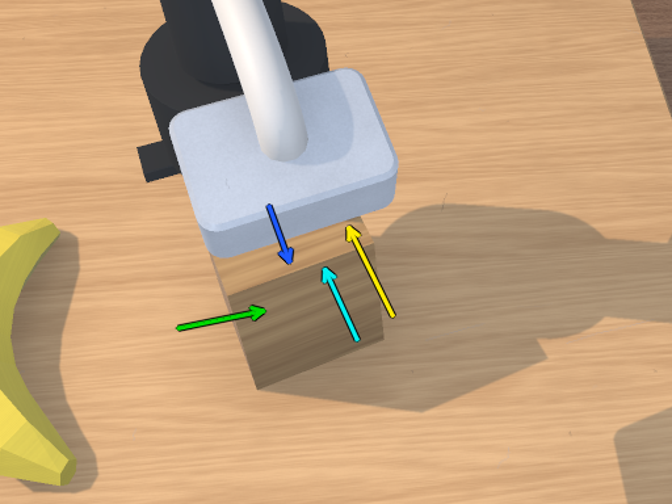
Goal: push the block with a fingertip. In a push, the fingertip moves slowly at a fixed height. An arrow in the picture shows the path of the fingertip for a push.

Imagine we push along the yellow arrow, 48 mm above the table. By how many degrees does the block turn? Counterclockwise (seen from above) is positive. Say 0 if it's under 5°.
39
